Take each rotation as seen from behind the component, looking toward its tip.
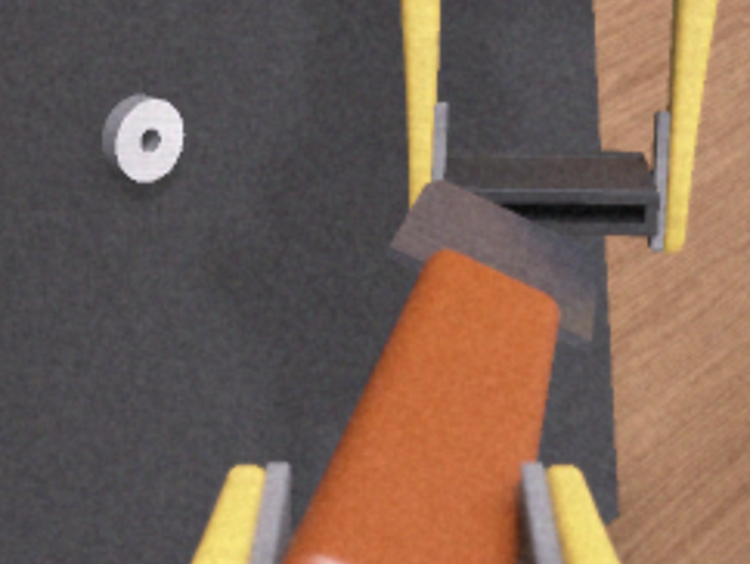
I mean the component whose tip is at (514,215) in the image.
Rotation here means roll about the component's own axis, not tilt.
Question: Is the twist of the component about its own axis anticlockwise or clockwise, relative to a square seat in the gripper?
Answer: Clockwise
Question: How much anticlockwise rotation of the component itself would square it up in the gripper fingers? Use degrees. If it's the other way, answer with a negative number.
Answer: 24
